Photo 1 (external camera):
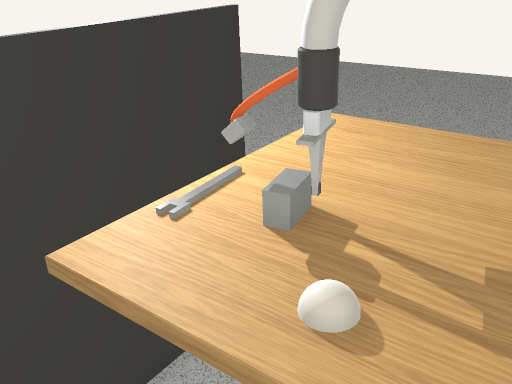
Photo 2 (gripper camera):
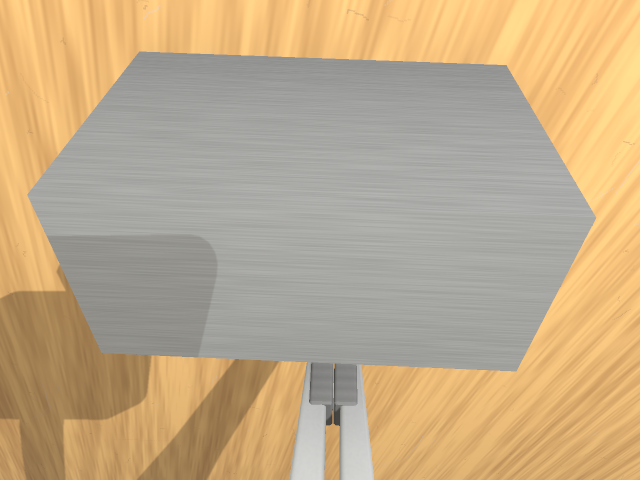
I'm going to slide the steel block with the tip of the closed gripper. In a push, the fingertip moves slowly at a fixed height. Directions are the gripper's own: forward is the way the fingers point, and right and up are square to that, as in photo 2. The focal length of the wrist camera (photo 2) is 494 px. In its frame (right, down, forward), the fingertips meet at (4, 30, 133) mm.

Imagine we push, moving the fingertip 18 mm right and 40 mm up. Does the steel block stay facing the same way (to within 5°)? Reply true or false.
false

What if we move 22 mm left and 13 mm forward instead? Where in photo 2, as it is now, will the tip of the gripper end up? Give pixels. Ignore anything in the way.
(259, 311)

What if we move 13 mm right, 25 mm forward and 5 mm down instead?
(377, 293)

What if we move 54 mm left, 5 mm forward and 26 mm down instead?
(162, 384)
